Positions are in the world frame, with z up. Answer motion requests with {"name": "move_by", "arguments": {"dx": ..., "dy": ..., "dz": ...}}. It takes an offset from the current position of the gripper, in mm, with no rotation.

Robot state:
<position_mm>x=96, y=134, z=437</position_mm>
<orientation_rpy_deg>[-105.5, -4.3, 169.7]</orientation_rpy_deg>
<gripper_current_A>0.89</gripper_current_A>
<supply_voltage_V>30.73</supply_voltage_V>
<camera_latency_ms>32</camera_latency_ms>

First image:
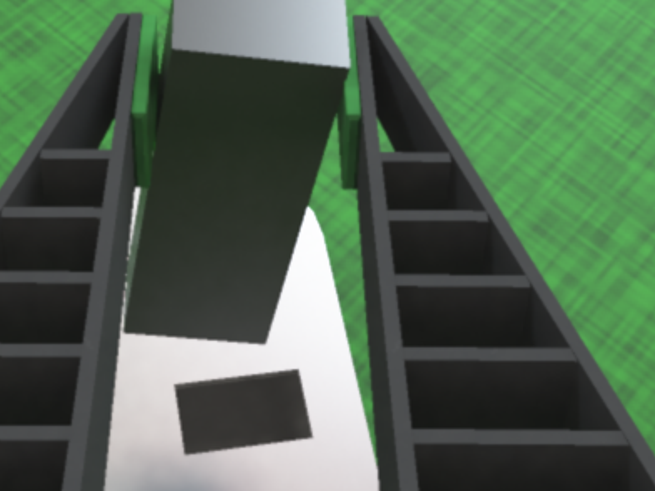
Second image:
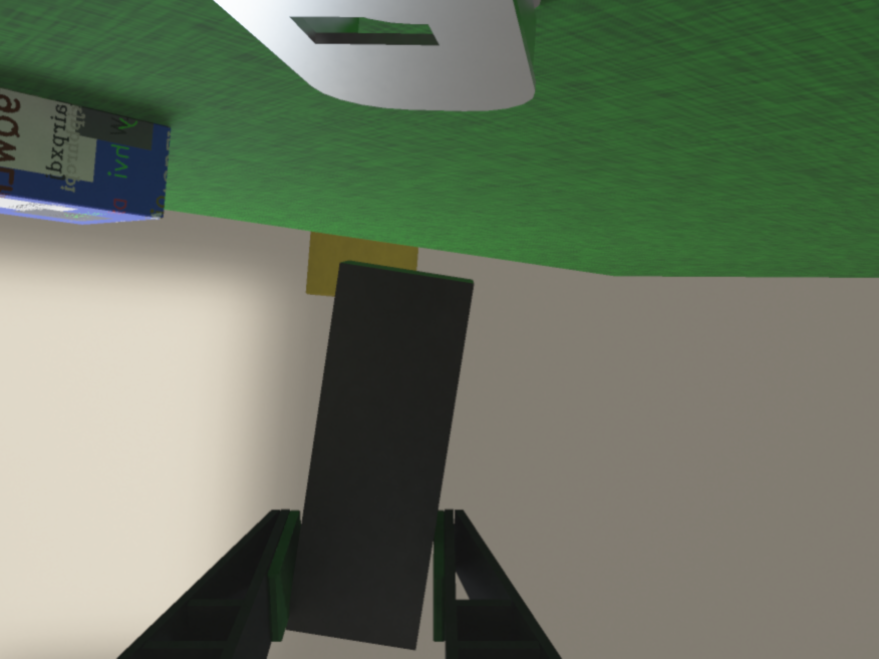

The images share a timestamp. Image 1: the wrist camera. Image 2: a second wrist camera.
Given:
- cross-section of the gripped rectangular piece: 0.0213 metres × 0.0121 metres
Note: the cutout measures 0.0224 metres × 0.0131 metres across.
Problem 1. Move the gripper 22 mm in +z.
{"name": "move_by", "arguments": {"dx": 0, "dy": 0, "dz": 22}}

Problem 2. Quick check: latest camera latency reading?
32 ms
